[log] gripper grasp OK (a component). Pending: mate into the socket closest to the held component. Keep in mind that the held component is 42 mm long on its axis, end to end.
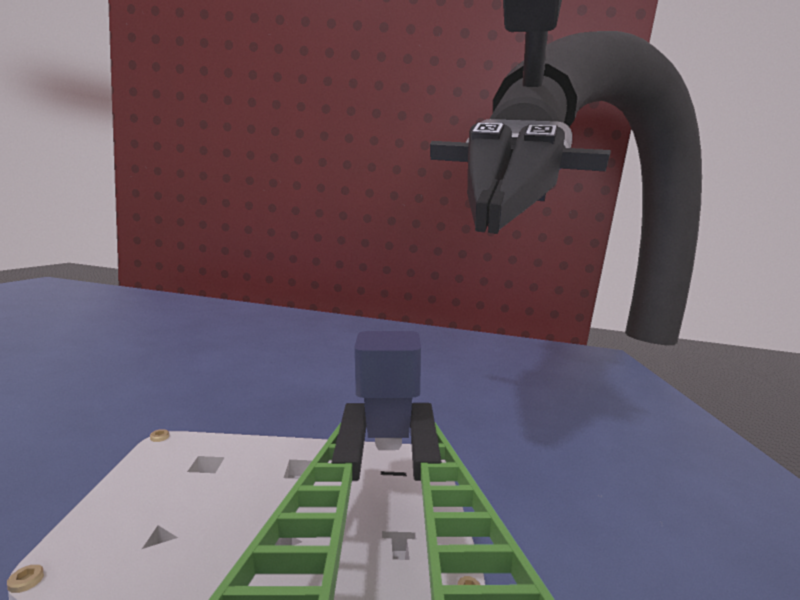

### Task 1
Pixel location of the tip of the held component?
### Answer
[388, 449]
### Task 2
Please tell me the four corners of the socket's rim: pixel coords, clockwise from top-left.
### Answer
[380, 471], [406, 472], [406, 476], [380, 475]
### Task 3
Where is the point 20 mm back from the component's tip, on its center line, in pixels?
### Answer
[388, 398]
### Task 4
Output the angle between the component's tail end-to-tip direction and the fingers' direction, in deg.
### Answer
90
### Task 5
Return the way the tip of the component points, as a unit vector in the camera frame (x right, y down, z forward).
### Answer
[0.00, 0.97, 0.24]
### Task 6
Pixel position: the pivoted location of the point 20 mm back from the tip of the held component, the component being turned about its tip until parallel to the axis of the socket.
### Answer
[394, 398]
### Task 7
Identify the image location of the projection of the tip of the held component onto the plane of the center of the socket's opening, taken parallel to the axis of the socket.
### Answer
[384, 483]
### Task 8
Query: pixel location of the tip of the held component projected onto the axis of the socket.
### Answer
[397, 440]
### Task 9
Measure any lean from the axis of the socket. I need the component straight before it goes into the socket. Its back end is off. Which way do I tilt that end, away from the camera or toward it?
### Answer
Away from the camera.
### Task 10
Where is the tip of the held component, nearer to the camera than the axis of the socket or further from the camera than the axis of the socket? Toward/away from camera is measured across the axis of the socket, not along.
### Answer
nearer
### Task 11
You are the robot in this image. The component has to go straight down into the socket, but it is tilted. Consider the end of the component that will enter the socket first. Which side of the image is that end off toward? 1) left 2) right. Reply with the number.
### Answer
2
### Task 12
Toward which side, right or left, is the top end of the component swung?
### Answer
left
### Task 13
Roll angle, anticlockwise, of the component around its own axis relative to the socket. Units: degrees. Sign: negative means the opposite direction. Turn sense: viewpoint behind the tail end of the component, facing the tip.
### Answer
-3
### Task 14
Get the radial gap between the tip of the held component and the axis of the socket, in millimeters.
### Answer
7.2
